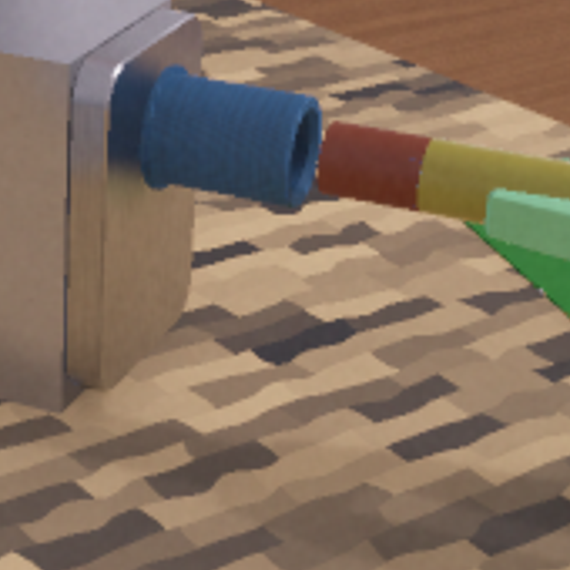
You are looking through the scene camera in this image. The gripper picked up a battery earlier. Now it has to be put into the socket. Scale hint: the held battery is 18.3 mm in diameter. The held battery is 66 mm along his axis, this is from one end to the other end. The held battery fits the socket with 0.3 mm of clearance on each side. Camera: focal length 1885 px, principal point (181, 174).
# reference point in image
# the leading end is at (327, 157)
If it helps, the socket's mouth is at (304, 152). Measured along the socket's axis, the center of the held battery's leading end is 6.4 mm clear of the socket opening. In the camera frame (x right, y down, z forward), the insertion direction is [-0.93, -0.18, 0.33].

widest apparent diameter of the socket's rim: 76 px
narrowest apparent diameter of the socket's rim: 21 px
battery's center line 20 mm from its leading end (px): (406, 171)
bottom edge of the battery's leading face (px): (321, 193)
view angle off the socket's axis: 74°
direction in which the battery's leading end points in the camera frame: [-0.93, -0.18, 0.33]
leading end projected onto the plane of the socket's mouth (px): (303, 152)

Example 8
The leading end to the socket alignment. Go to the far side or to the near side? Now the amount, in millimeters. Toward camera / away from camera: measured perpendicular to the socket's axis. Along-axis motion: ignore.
Can't tell exactly from this view: somewhere between 2.0 mm to the near side and 11.0 mm to the far side. I'd look again from closer, or from another side.

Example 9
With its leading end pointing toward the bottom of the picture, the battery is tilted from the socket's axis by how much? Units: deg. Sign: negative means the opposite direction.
0

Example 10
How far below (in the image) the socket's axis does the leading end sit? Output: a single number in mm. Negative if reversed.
0.1
